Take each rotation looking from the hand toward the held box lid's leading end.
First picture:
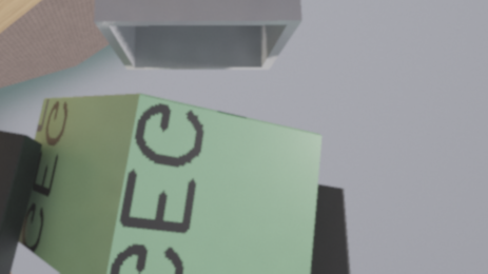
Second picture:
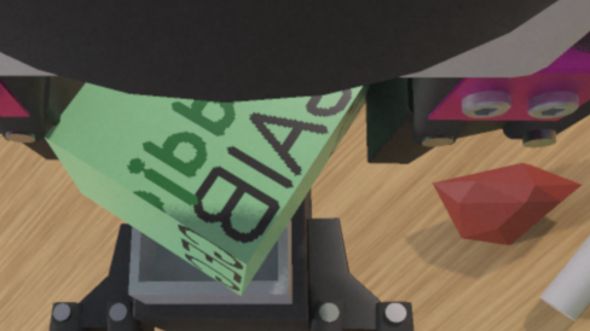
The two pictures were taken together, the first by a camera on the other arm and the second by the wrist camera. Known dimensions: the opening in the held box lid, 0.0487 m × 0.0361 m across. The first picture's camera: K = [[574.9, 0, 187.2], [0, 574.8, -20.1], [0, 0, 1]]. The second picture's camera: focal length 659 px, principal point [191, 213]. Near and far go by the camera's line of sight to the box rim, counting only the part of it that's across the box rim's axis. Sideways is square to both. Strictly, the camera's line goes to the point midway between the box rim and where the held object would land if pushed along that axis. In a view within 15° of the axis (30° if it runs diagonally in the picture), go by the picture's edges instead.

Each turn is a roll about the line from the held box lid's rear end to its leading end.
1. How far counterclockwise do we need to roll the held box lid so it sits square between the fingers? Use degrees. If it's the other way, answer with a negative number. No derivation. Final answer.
32
